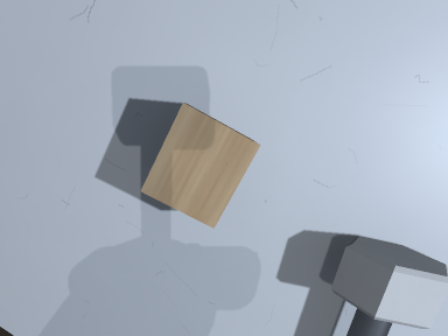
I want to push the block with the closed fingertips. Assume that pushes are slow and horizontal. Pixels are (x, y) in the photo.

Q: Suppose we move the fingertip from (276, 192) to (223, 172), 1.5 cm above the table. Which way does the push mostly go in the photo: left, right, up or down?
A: left

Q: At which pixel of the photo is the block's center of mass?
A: (199, 163)

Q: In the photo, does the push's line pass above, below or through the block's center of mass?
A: Through it

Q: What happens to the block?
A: It slides along with almost no turn.
